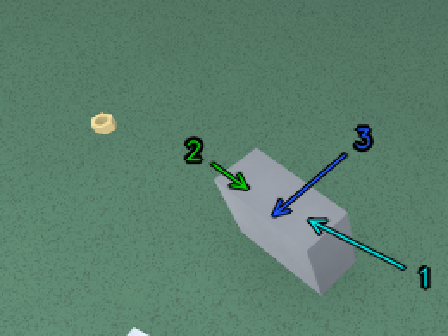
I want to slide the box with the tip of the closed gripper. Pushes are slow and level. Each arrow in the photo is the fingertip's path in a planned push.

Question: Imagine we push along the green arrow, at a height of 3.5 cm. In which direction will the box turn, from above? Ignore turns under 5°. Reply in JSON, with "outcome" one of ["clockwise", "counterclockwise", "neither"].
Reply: {"outcome": "neither"}
